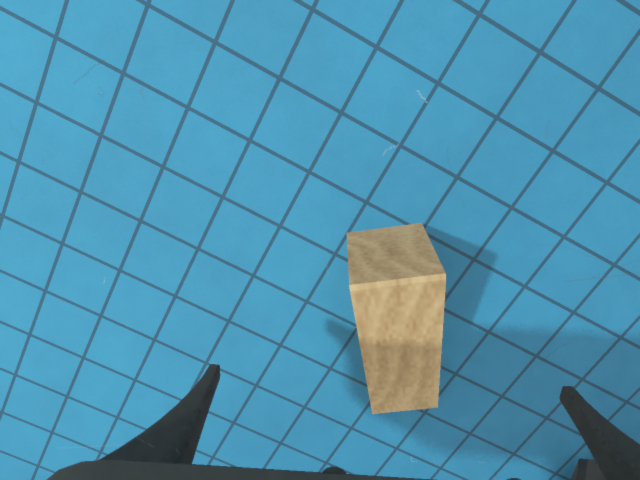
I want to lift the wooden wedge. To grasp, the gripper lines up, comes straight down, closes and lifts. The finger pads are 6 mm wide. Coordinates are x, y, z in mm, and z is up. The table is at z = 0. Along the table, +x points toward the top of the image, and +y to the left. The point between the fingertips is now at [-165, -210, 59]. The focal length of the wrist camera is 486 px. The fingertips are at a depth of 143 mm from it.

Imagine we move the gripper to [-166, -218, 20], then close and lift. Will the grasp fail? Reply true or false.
false

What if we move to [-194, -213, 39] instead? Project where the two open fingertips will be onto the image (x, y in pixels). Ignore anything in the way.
[247, 404] and [529, 421]

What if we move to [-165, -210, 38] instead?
[235, 333] and [536, 351]

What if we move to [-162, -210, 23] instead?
[241, 302] and [520, 319]

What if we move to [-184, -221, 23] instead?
[275, 353] and [542, 370]

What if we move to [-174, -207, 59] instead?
[212, 396] and [544, 417]

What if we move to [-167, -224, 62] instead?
[268, 383] and [616, 404]

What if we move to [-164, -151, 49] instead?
[43, 346] and [359, 365]

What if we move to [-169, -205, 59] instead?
[207, 383] and [543, 404]
